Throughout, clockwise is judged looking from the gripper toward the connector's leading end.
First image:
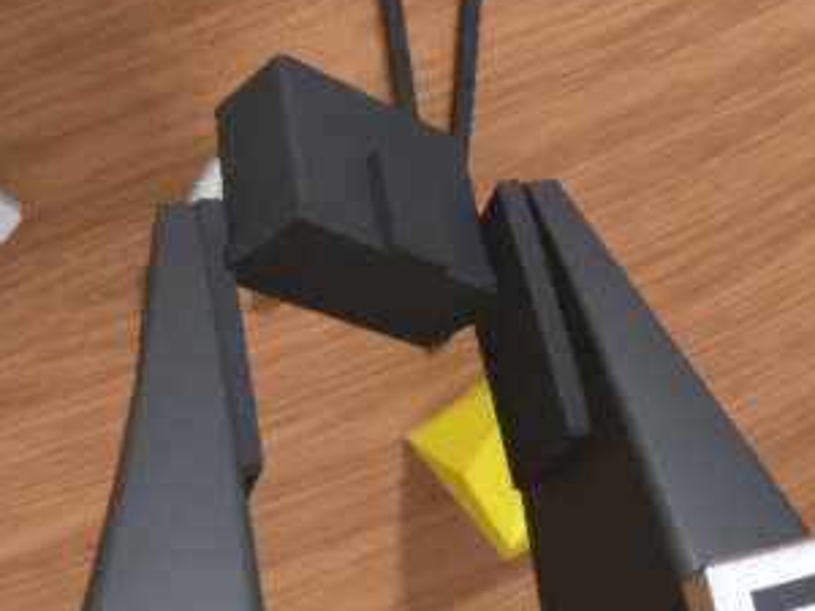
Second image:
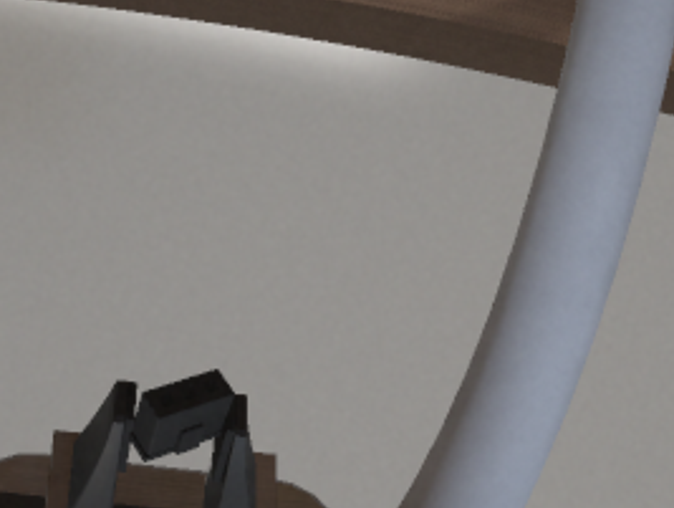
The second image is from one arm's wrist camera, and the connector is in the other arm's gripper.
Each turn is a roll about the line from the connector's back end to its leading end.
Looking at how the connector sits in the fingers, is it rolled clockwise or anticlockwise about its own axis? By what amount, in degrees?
31.9° clockwise
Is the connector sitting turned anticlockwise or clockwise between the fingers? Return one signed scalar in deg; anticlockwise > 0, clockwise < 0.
-31.9
